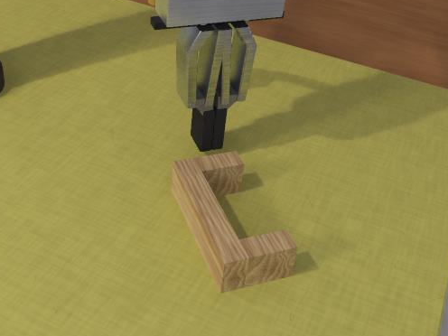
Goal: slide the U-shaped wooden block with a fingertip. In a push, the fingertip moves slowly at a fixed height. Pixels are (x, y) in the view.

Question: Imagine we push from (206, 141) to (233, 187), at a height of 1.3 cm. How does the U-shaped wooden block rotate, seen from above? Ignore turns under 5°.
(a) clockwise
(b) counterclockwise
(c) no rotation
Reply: a
